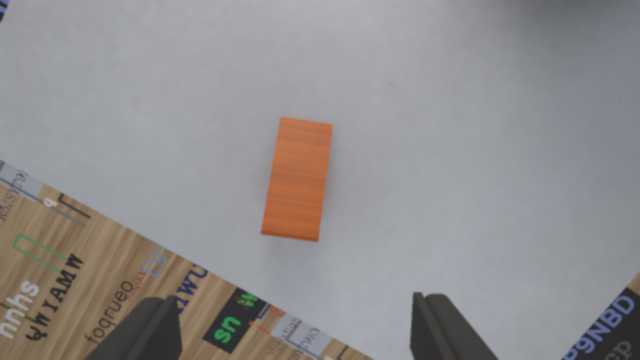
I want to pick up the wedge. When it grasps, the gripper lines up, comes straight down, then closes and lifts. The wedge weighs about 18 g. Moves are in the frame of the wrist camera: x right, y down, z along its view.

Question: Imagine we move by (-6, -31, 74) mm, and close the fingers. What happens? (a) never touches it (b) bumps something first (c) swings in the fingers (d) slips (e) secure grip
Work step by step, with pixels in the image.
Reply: Open fingertips: (226, 190) and (357, 189)
Their height above the table: 18 mm
Way in: clear.
The fingers overlap it by 9 mm from their tips.
Width at the pads: 26 mm
Once gripped, the pads press on it about 10° from head-on.
Weight: about 18 g
Center of mass: (297, 187), 2 mm horizontally from the middle of where it's gripped
The pads can hold that.
Answer: e
